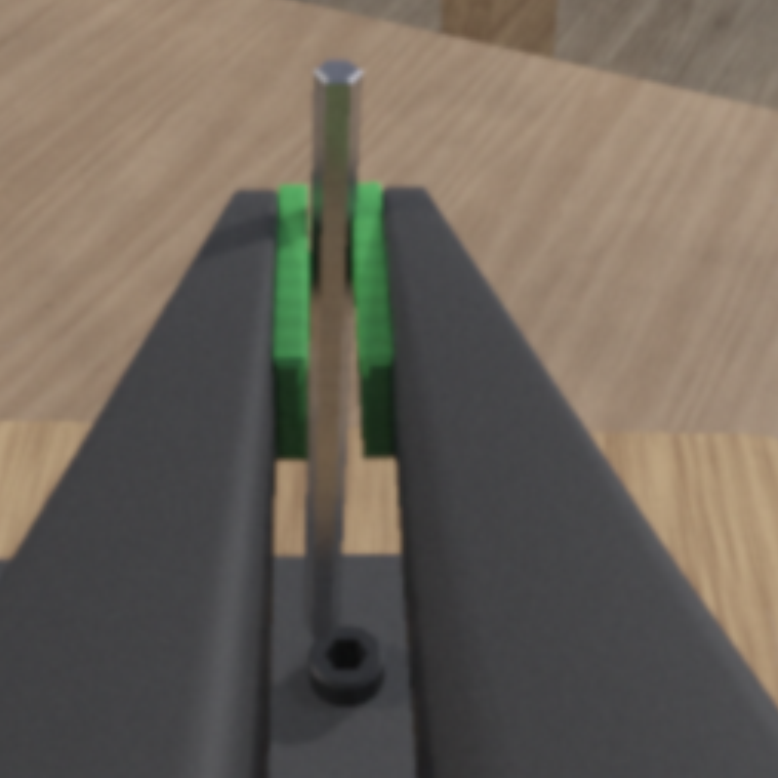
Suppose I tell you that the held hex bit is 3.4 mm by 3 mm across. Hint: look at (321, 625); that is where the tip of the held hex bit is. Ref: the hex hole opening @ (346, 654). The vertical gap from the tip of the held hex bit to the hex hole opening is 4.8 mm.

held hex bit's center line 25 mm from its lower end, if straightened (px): (314, 424)
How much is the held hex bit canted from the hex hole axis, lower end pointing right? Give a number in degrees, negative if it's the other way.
-2
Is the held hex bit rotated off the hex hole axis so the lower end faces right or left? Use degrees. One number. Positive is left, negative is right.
2
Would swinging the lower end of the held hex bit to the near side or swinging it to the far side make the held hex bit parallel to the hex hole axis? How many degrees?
1 degree to the near side
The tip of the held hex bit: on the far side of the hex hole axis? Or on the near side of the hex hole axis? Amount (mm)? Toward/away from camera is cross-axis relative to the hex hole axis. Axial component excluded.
0.5 mm to the near side
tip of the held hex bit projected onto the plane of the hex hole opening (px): (322, 659)
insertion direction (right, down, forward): [0.01, 0.84, 0.55]
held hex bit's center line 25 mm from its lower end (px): (327, 429)
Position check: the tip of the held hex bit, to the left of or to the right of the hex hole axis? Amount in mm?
2.2 mm left
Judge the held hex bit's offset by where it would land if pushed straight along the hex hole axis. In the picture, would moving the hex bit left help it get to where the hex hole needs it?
No
